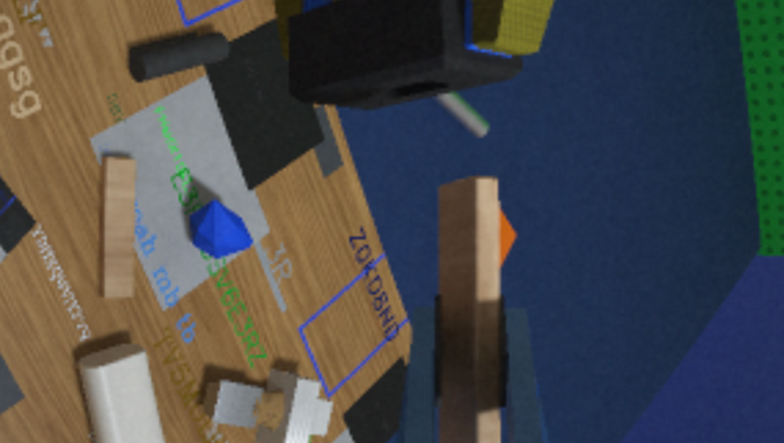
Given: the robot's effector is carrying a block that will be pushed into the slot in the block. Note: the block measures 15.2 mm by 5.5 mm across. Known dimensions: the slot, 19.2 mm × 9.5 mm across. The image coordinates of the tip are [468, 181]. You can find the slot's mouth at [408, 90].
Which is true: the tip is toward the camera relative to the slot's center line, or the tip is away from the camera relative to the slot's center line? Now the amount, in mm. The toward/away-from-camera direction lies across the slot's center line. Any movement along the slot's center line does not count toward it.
Hard to tell from this view: somewhere between 19 mm toward and 5 mm toward. I'd look again from closer, or from another side.

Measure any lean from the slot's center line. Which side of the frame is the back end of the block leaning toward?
Left

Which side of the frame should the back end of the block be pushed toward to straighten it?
Right
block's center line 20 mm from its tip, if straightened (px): [476, 281]

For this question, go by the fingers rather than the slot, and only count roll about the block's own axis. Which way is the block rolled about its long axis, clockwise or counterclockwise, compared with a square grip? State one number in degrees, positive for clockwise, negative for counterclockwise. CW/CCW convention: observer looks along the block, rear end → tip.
29.3
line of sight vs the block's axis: 80.8°

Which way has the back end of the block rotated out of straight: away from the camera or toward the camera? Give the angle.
Toward the camera, 4.5°

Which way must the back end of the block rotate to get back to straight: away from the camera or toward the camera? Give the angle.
Away from the camera, 4.5°

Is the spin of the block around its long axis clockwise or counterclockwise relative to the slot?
counterclockwise
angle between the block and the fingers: 47.8°
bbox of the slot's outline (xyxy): [361, 80, 456, 99]
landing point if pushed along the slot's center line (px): [460, 76]

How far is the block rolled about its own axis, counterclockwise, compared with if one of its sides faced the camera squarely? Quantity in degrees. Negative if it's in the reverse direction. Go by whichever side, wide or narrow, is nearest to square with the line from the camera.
-30.2
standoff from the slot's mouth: 21 mm
